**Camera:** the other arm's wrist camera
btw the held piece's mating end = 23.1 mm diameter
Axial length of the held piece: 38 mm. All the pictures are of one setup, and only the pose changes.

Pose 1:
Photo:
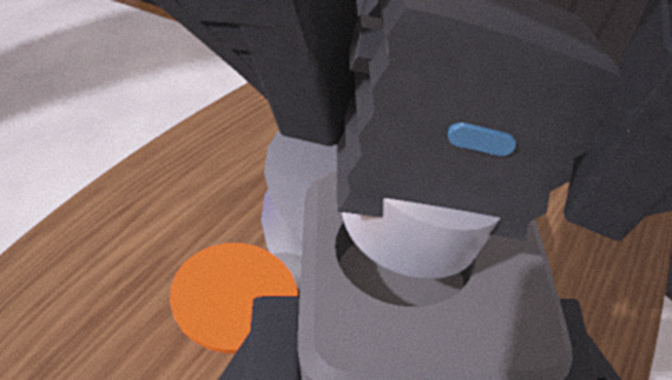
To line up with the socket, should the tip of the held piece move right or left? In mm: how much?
0.1 mm left
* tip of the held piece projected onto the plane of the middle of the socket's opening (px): [408, 238]

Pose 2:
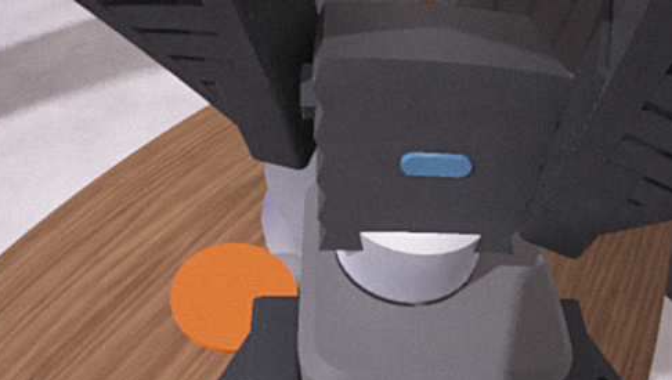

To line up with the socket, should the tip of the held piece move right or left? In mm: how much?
0.0 mm

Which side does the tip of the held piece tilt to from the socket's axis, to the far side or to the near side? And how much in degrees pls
0°
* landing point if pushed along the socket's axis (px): [406, 247]

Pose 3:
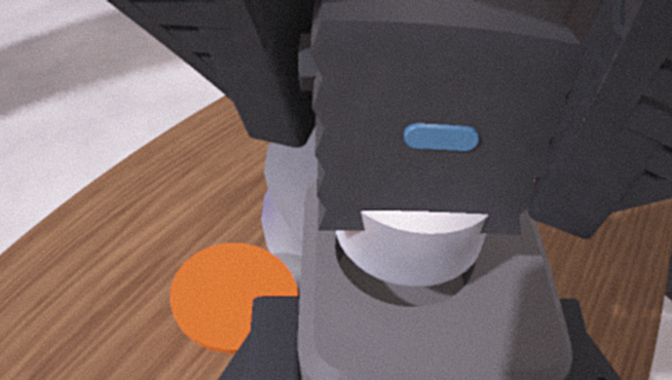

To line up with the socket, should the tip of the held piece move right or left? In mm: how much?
0.0 mm

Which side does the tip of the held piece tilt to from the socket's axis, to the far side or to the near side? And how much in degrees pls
0°
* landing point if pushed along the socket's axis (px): [406, 247]

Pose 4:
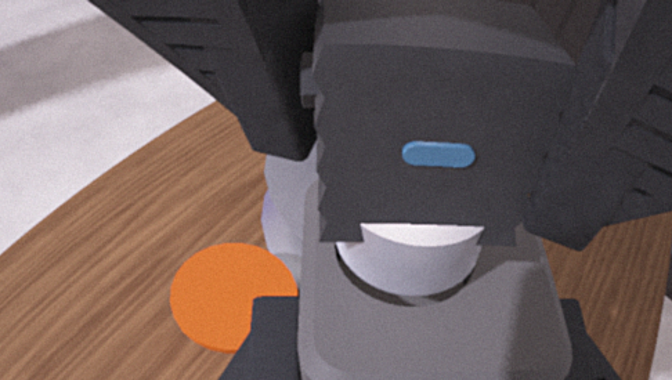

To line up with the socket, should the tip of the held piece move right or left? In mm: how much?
0.0 mm

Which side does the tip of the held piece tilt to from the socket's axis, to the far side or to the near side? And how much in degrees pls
0°
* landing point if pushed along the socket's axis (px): [406, 246]

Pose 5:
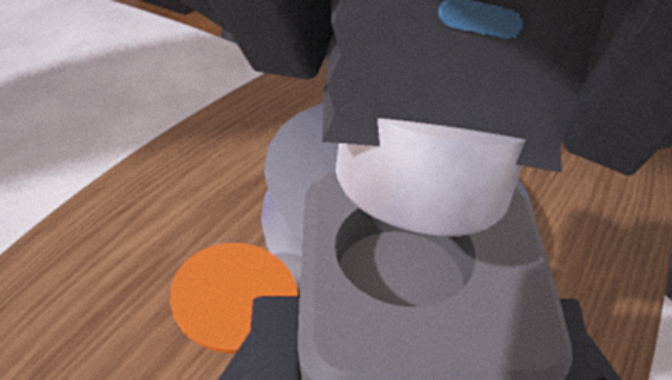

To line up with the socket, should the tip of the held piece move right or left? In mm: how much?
0.8 mm left

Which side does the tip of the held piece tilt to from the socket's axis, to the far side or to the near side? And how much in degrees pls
13° to the near side
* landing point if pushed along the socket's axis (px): [407, 264]

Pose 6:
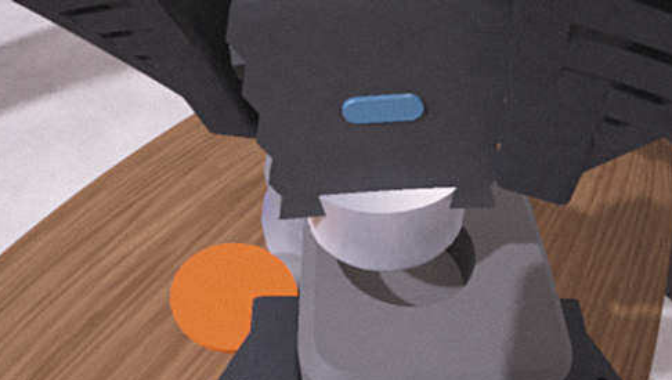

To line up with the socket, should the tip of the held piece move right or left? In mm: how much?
3.9 mm right

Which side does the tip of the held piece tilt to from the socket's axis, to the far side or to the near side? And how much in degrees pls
2° to the far side
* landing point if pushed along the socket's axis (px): [381, 247]

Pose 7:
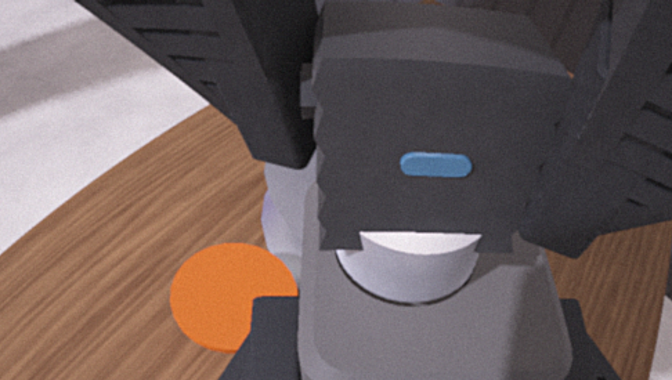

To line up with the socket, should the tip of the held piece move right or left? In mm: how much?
0.0 mm

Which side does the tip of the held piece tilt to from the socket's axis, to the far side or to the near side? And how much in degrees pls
0°
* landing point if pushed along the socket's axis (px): [406, 247]

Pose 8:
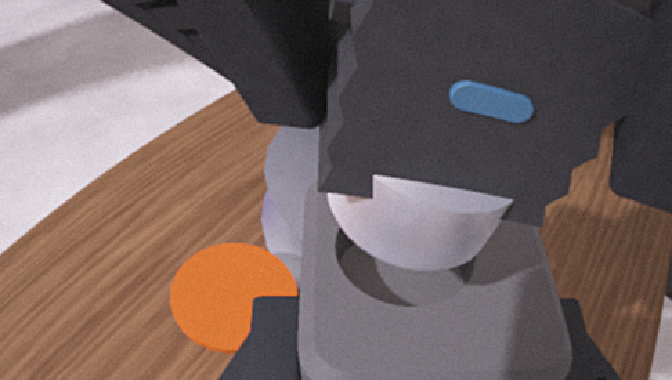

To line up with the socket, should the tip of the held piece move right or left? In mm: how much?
0.7 mm right

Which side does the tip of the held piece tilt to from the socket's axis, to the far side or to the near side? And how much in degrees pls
1° to the far side
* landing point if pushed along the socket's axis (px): [399, 264]
